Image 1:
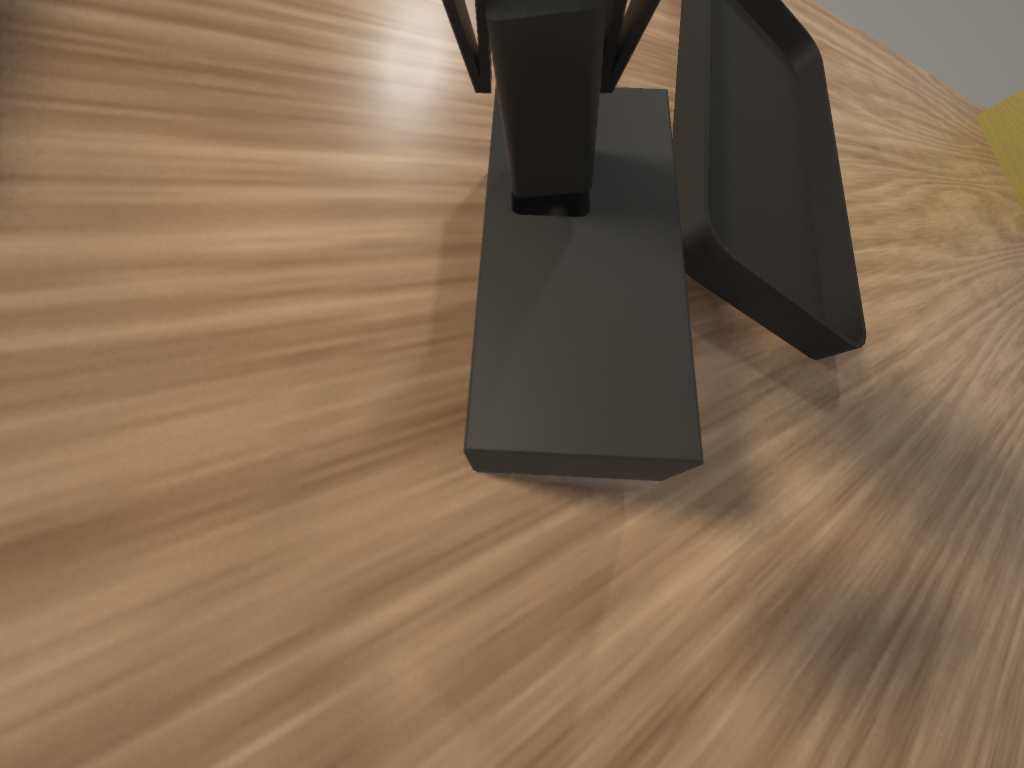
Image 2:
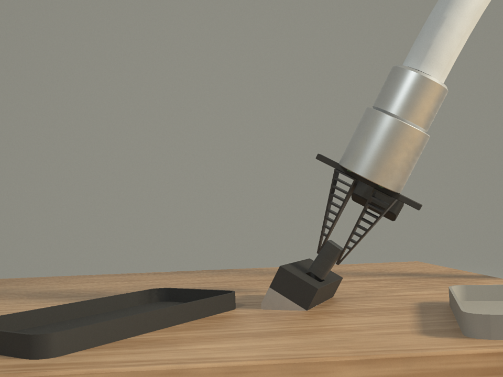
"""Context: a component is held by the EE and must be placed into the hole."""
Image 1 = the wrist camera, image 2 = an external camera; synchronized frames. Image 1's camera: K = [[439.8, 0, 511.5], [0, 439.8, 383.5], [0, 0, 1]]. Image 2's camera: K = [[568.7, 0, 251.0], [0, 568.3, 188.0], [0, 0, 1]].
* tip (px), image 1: [551, 163]
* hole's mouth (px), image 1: [550, 184]
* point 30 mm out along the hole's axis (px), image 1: [565, 50]
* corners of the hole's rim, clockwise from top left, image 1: [514, 153], [589, 156], [589, 217], [510, 214]
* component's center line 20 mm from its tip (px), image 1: [548, 78]
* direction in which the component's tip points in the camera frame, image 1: [0.11, 0.30, 0.95]
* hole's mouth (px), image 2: [315, 276]
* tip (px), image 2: [316, 273]
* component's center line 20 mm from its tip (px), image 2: [327, 258]
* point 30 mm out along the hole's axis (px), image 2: [328, 251]
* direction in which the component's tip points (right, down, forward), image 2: [-0.53, 0.84, 0.15]
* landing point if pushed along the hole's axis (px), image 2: [314, 277]
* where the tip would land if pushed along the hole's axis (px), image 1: [549, 177]

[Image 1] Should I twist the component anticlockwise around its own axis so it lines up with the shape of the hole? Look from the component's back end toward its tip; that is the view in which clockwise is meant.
no

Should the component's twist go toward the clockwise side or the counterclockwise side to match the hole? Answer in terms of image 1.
clockwise

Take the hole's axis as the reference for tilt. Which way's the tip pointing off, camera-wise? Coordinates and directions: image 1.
Away from the camera.

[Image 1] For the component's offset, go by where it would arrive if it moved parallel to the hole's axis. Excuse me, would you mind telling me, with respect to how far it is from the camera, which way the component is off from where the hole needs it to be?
Too far from the camera

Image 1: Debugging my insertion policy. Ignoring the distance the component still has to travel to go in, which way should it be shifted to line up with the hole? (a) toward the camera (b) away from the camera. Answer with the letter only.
a

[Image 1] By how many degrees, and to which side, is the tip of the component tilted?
6° to the right

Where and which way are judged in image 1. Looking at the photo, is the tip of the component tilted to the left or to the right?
To the right.

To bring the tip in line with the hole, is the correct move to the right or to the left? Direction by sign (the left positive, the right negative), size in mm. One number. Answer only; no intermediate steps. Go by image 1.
-0.5

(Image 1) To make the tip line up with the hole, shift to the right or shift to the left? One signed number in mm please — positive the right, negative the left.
0.5

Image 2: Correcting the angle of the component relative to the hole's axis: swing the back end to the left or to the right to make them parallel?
left
